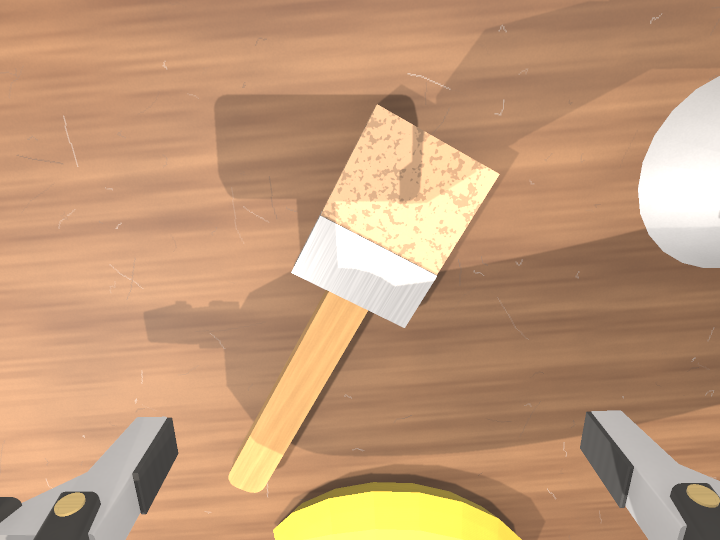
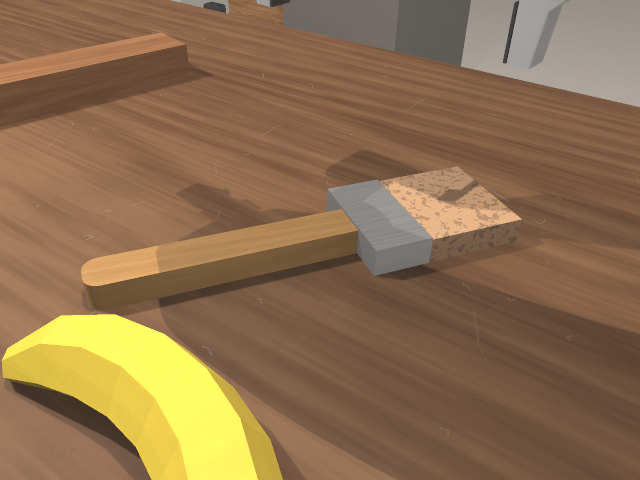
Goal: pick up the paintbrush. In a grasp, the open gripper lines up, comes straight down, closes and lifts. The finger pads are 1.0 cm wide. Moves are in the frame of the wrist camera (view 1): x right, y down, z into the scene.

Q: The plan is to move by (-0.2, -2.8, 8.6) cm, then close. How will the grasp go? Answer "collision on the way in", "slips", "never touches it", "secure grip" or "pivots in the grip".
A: secure grip

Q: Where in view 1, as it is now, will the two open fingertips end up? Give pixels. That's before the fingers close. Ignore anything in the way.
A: (254, 296) and (479, 293)
